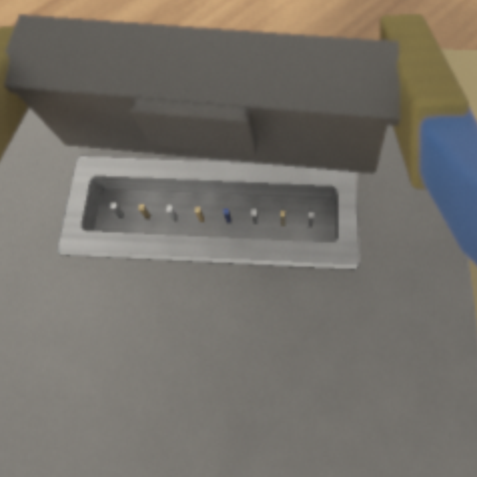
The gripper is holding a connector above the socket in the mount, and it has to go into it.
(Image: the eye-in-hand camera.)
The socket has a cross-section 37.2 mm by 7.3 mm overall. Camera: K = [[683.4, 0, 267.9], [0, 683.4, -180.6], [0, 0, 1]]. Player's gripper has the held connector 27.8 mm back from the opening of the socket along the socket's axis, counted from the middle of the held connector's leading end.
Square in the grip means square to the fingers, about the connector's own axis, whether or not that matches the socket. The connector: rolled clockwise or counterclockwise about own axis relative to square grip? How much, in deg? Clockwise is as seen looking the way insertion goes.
Clockwise, 7 degrees
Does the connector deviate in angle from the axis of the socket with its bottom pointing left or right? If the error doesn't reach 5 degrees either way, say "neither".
neither
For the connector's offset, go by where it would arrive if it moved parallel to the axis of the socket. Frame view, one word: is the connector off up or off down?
up
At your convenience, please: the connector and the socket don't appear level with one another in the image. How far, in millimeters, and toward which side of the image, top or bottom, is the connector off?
Toward the top, 2 mm
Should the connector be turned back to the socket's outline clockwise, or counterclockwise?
counterclockwise
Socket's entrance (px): (210, 208)
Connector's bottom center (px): (219, 129)
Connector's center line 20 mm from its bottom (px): (197, 64)
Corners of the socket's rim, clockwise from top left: (90, 175), (338, 185), (339, 243), (79, 230)
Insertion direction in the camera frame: [0.03, 0.66, 0.75]
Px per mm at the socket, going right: 6.8
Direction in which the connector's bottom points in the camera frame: [0.05, 0.65, 0.75]
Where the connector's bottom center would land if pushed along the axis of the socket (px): (234, 189)
